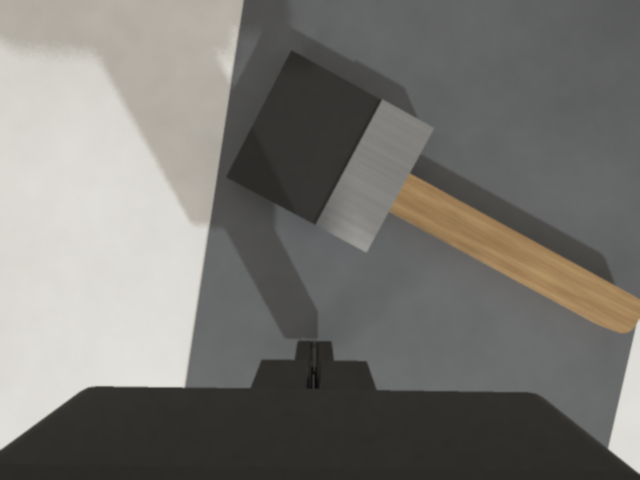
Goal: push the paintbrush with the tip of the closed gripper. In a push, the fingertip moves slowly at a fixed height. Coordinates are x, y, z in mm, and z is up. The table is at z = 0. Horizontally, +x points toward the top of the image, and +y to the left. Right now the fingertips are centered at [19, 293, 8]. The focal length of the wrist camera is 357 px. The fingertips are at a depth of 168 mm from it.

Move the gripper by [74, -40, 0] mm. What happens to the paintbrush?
It slides along with almost no turn.
